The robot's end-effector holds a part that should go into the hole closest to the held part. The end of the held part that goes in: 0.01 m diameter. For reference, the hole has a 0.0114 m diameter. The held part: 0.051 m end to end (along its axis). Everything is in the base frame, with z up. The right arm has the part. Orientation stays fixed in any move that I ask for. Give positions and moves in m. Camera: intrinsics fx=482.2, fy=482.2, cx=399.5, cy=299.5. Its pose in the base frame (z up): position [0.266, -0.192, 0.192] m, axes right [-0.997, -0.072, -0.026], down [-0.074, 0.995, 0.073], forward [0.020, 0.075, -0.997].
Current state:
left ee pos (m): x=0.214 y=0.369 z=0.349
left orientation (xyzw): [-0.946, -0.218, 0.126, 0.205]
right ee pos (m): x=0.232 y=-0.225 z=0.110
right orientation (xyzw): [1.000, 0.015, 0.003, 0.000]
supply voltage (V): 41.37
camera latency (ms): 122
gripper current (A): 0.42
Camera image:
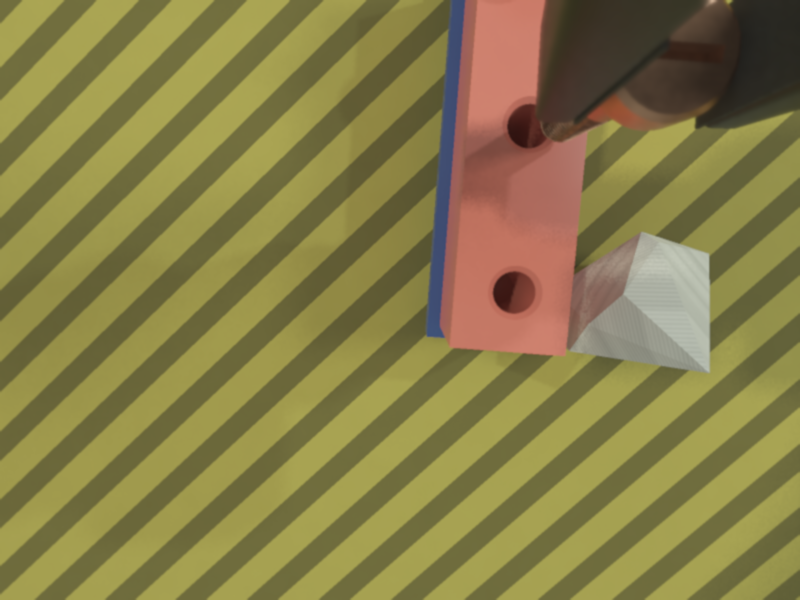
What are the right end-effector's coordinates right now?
x=0.232 y=-0.225 z=0.110
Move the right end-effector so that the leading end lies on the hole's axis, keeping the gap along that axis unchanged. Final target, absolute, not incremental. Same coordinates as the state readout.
x=0.238 y=-0.226 z=0.110
